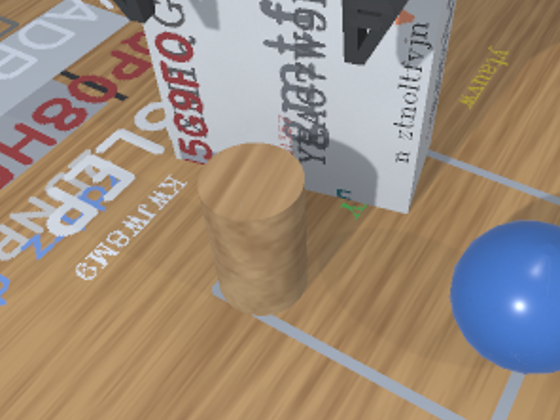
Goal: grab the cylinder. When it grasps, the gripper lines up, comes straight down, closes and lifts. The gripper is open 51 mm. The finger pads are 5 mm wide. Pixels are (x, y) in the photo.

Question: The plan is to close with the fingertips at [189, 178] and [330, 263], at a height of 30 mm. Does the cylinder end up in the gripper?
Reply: Yes.
